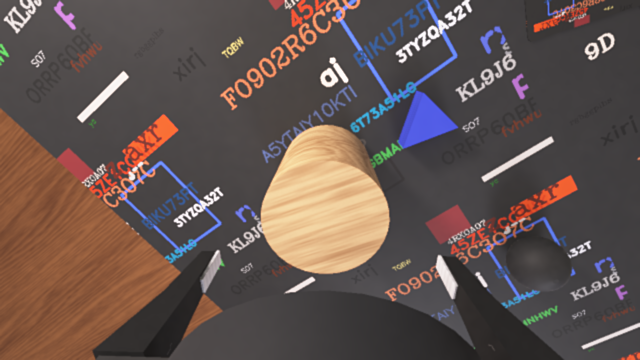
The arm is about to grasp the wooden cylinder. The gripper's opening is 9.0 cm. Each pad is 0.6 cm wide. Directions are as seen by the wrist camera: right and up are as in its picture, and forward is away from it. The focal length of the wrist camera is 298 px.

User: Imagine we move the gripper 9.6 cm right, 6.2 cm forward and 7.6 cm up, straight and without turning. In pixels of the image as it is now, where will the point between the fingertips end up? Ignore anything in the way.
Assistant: [478, 110]

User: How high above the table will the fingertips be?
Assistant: 3.2 cm

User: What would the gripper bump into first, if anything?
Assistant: The wooden cylinder
